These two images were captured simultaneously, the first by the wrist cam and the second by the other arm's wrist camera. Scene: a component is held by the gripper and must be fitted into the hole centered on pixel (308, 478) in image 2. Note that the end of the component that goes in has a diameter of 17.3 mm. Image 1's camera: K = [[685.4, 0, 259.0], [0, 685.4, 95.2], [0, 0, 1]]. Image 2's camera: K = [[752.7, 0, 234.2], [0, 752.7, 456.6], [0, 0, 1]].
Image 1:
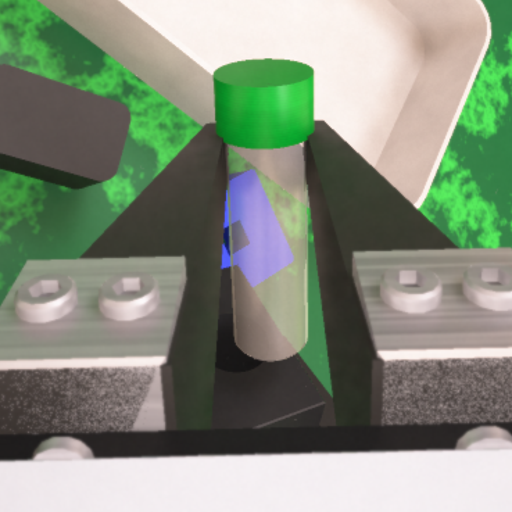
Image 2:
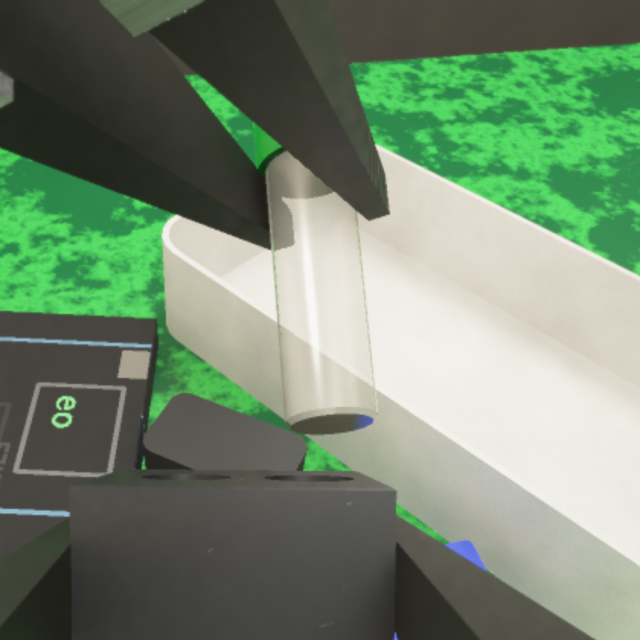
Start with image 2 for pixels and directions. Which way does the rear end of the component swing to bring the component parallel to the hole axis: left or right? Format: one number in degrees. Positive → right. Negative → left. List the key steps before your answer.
Tip at (331, 424)
50 mm back along its center line: (309, 182)
If it were straight, that would be at (335, 151)
The difference has a component of 25.2 px left
At about 5.26 px/mm, that's 25.2 / 5.26 = 4.8 mm
Its rear end leans asin(4.8 / 50) = 6° that way, so its tip points right
Answer: +6

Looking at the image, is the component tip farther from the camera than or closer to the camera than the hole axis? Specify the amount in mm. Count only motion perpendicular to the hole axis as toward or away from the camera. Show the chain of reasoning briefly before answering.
Image 2: tip at (331, 424), hole at (308, 478)
Image 1: tip at (271, 338), hole at (233, 341)
Let g be the gap along the axis, d the offset away from image 2's camera, and s the offset to the right in image 2
s ≈ 4.4 mm
In image 2 it looks 10.0 mm out along the axis: 1.0 g + 0.07 d = 10.0
In image 1 it looks 2.4 mm out along the axis: 0.67 g + 0.65 d + 0.36 s = 2.4
Solving: g = 10.7 mm, d = -9.8 mm
Answer: 9.8 mm closer

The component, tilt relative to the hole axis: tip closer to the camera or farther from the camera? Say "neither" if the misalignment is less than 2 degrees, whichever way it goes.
Closer

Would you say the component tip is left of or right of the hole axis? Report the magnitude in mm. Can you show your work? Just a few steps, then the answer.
Tip at (331, 424), hole at (308, 478)
Gap along the axis ≈ 10.7 mm
Pushed straight in, it lands at (331, 482)
Its miss has a component of 22.7 px right
Scale that way ≈ 5.2 px/mm
Offset = 22.7 / 5.2 = 4.4 mm
Answer: 4.4 mm right
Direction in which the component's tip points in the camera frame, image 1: [0.03, 0.95, 0.31]
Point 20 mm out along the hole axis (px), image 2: (309, 377)
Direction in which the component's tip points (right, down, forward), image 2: [0.06, 0.98, -0.20]
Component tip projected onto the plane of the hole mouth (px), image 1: (264, 369)
